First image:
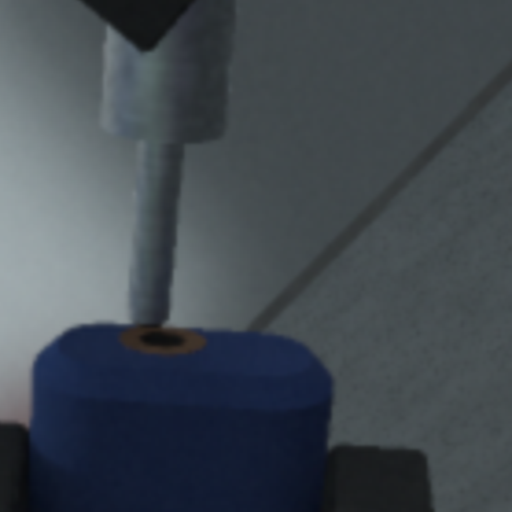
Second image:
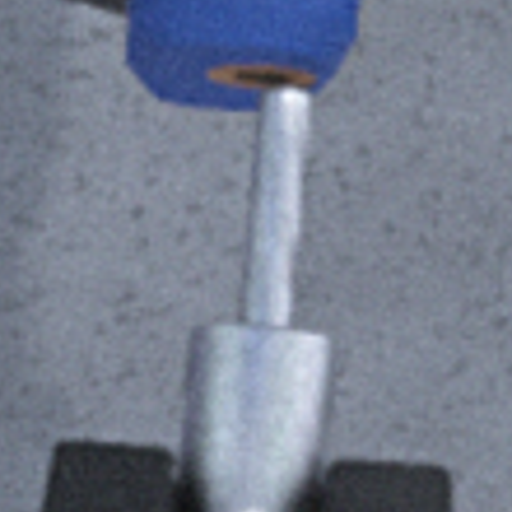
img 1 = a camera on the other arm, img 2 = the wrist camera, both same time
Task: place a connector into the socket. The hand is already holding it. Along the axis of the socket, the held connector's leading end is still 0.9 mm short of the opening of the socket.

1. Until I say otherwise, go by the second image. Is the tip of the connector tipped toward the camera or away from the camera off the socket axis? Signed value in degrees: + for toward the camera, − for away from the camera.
1
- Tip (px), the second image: (287, 87)
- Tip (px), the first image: (147, 323)
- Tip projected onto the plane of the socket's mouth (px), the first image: (146, 332)
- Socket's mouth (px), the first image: (162, 339)
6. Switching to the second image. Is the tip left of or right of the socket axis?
Right
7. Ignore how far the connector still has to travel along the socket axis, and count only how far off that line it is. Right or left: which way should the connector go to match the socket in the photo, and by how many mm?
Left, 2 mm
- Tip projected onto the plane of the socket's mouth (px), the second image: (288, 74)
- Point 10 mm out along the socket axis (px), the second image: (251, 213)
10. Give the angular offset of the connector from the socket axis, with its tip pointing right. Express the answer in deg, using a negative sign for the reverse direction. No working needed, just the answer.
1
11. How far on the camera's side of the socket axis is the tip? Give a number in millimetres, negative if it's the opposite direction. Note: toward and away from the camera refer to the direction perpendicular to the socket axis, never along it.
1
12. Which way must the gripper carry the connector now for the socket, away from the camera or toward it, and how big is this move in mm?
Away from the camera, 1 mm.
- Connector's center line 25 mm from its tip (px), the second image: (255, 430)
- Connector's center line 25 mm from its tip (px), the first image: (169, 47)
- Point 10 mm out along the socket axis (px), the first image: (169, 233)
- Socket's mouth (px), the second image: (262, 77)
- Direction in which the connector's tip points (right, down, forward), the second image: [0.09, -1.00, -0.04]
